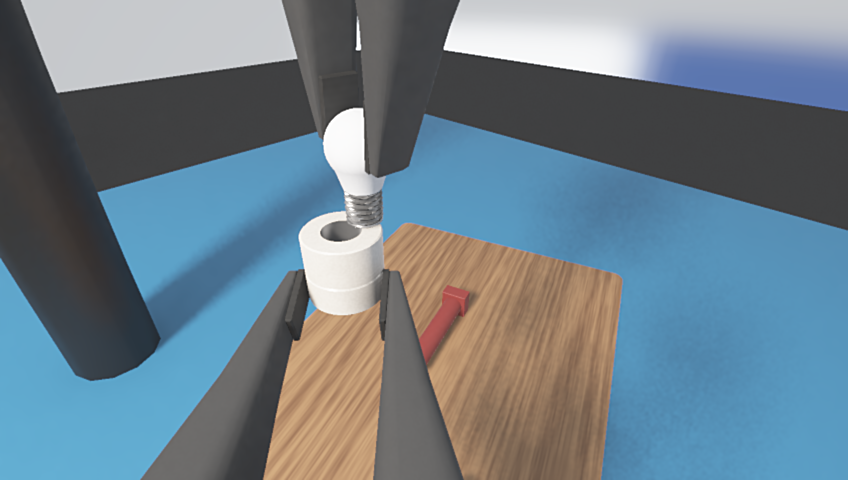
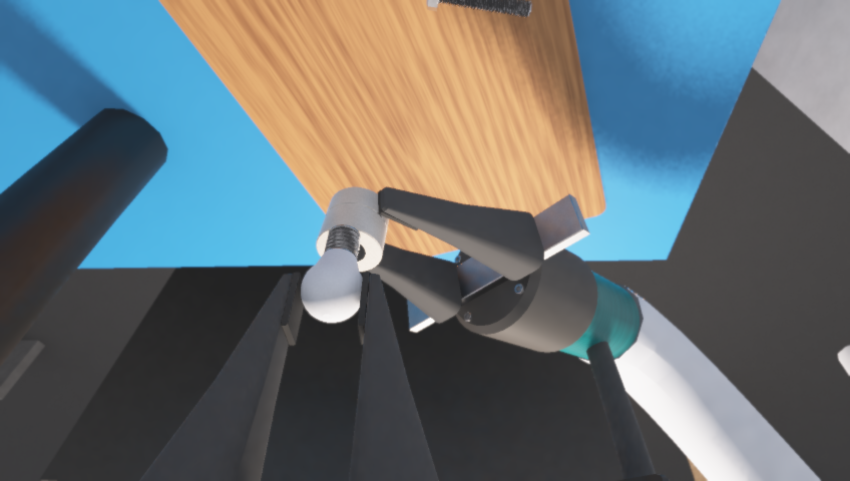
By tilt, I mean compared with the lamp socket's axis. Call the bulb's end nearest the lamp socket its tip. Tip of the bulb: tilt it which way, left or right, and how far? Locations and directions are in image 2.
3° to the right

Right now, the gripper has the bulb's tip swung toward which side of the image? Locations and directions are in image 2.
Left

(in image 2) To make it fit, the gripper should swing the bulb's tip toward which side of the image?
Right

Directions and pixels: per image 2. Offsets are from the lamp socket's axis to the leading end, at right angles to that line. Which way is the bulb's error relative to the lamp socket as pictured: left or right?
Left

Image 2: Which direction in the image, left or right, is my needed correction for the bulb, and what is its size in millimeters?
Right, 3 mm

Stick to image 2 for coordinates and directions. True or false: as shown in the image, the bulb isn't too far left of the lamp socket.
False

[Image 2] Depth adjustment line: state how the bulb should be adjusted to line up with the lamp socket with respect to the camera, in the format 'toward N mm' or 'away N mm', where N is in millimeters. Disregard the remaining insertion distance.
away 9 mm

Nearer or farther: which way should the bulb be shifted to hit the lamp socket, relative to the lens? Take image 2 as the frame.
Farther

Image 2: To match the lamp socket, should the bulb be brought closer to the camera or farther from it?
Farther
